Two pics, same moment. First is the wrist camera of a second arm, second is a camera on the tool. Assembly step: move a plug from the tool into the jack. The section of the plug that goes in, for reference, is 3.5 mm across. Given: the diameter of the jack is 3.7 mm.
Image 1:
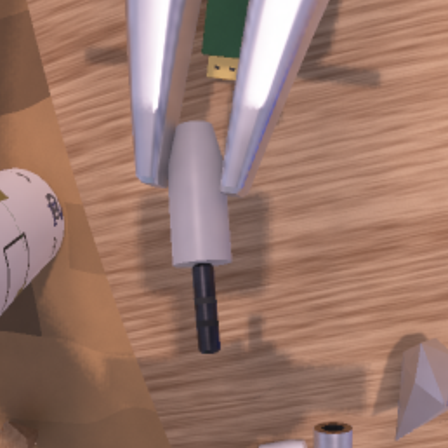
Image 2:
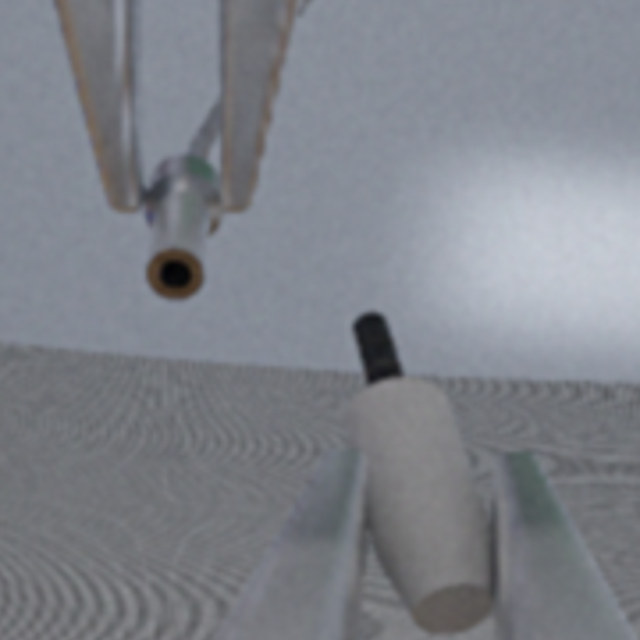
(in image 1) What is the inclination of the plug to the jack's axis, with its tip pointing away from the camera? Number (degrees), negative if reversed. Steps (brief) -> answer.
If it were straight, the plug would be seen about 79° from end-on
It's seen about 89° from end-on
Its rear end leans 89 - 79 = 10° away from the camera, so its tip points toward the camera
Final answer: -10

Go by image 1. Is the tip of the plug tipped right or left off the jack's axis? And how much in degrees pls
right, 5°

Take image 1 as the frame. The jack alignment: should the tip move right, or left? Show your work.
Tip at [209, 353], jack at [333, 428]
Gap along the axis ≈ 12.0 mm
Pushed straight in, it lands at [212, 427]
Its miss has a component of 121.0 px left
Scale that way ≈ 6.34 px/mm
Offset = 121.0 / 6.34 = 19.1 mm
Final answer: right
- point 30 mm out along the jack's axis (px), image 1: [333, 236]
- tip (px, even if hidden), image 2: [369, 322]
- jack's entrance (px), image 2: [175, 274]
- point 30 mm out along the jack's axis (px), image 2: [156, 435]
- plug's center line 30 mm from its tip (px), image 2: [435, 549]
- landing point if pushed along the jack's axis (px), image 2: [360, 267]
